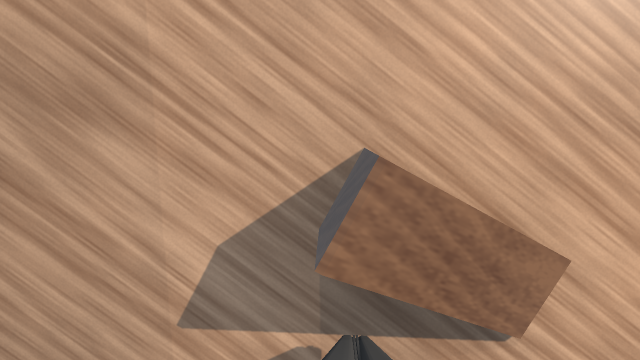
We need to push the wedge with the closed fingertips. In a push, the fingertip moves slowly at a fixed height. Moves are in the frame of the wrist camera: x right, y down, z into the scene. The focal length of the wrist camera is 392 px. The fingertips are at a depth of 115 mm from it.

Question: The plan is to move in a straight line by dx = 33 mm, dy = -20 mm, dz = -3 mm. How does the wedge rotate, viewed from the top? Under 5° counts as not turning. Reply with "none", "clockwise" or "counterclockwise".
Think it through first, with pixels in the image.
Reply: The push goes from (354, 352) to (472, 288).
In the image, it goes mostly right.
The center of mass is at (423, 239).
The push's line passes below the center of mass.
Pushing right, below the center of mass, turns it counterclockwise.
Answer: counterclockwise
